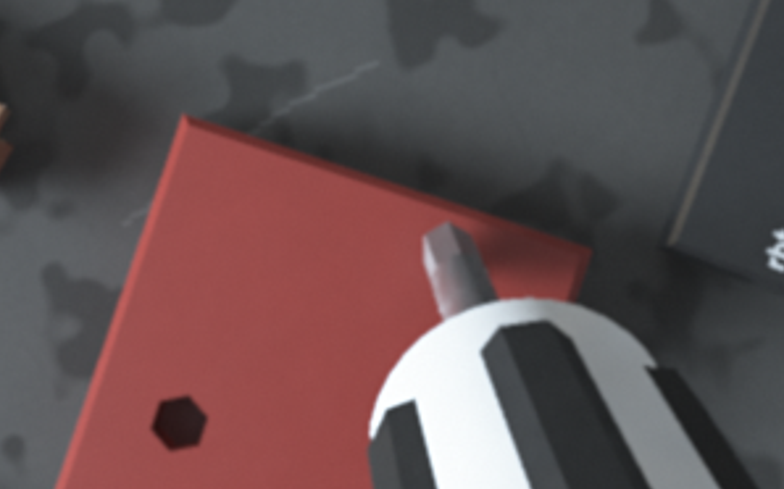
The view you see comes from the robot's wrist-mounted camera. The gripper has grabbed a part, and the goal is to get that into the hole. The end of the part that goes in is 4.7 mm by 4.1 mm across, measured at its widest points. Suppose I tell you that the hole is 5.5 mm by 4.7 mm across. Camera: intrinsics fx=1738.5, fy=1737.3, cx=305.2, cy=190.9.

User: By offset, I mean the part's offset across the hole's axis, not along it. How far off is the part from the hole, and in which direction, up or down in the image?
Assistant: 16.0 mm up
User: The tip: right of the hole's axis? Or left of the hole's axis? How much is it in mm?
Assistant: right, 24.2 mm
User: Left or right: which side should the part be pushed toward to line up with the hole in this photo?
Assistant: left
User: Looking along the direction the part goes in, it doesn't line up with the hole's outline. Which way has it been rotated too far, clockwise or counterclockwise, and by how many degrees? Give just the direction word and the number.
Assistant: counterclockwise 18.5
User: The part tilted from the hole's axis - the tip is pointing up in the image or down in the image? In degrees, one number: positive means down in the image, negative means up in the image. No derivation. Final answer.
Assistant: -18.4
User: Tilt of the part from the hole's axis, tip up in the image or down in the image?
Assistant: up
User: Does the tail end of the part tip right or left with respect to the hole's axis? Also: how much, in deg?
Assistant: right, 5.0°
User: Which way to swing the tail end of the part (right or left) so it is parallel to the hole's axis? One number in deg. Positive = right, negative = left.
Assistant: -5.0
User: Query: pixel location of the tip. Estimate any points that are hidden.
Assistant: (447, 245)
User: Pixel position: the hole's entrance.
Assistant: (179, 423)
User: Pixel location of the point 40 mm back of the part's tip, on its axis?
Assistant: (513, 418)
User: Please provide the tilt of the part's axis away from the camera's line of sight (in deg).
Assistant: 18.1°
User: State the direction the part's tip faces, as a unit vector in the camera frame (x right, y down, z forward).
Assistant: [-0.03, -0.26, 0.97]
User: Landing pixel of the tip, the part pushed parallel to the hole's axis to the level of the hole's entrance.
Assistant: (446, 246)
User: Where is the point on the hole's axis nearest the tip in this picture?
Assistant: (176, 425)
